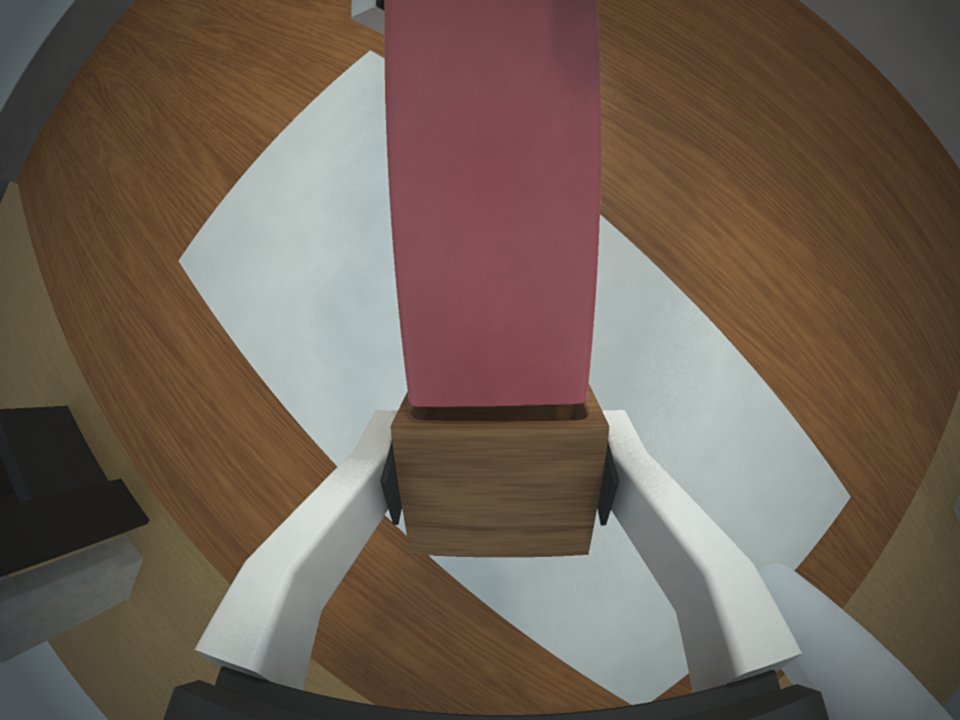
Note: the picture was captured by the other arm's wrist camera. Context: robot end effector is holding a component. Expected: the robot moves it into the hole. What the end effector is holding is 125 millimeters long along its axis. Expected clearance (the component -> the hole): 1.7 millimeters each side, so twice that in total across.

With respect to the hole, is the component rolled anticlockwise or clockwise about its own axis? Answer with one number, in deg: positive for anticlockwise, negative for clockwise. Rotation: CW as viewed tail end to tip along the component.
1

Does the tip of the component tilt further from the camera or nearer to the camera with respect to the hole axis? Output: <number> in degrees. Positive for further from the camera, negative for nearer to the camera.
5

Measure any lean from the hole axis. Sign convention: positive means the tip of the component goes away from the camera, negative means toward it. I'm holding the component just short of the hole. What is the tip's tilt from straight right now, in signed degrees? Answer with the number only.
5

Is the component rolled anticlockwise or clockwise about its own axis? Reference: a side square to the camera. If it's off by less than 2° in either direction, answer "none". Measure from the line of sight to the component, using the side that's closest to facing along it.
none

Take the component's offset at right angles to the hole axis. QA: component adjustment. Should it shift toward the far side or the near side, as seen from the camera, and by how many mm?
Far side, 7.5 mm

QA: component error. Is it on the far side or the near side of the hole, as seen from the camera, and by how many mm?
Near side, 7.5 mm
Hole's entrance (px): [500, 401]
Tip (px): [497, 389]
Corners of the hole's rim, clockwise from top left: [423, 386], [577, 386], [590, 419], [409, 419]
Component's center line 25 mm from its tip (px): [496, 303]
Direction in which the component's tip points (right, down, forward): [0.02, 0.91, 0.41]
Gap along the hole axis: 7.7 mm
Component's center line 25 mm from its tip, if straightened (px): [497, 301]
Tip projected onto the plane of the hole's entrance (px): [497, 413]
